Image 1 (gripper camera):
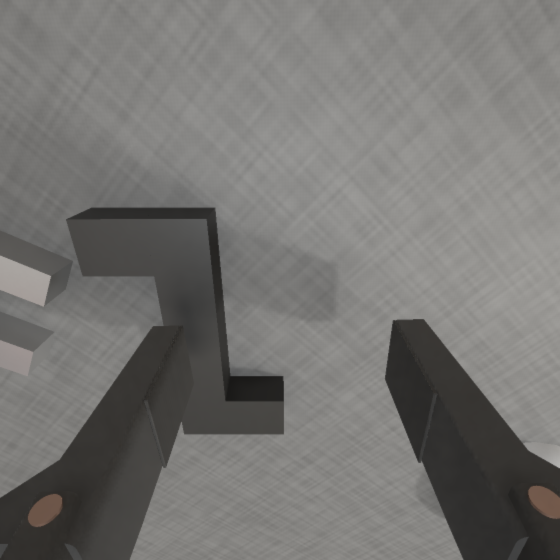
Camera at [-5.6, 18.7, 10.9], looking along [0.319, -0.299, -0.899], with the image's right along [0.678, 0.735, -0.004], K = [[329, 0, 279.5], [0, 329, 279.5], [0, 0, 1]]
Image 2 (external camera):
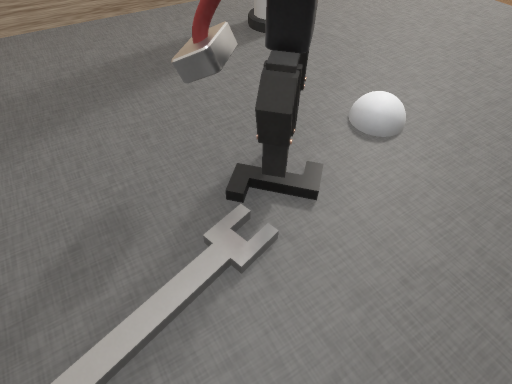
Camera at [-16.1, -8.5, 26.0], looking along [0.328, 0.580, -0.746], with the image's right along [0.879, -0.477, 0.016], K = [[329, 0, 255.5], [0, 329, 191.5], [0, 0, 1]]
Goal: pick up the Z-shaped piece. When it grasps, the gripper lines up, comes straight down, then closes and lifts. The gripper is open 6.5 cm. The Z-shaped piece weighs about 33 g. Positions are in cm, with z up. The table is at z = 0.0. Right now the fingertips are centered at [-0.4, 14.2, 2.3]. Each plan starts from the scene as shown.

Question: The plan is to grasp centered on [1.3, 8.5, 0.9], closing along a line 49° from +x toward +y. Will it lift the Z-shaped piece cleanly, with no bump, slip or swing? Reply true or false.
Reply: true

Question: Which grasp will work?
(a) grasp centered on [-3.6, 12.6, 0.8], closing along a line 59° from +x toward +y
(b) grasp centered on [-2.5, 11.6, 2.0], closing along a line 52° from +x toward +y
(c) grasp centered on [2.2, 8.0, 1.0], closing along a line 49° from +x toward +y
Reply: (a)

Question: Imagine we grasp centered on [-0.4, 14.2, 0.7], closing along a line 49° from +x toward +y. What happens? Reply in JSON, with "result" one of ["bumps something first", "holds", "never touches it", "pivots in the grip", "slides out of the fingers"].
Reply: {"result": "bumps something first"}
